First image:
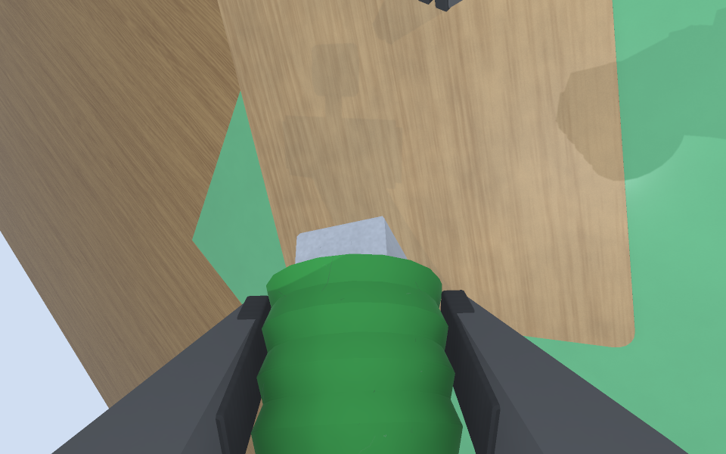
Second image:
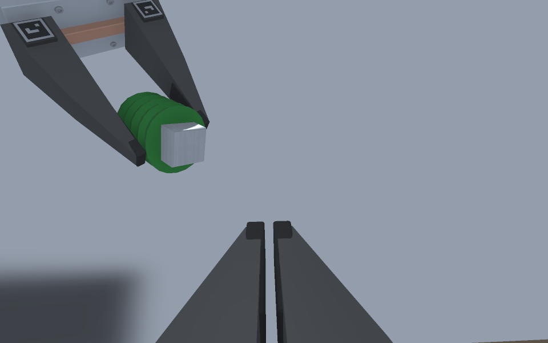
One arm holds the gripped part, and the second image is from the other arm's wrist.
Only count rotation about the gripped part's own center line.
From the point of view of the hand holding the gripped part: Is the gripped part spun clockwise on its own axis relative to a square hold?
No

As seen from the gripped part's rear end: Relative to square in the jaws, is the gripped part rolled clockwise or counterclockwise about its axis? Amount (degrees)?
Counterclockwise, 19.4°

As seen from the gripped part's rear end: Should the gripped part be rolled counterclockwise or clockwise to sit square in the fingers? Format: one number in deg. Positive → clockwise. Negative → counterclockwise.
19.4

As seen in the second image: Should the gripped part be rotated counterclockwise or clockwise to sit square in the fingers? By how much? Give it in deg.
Counterclockwise, 19.4°
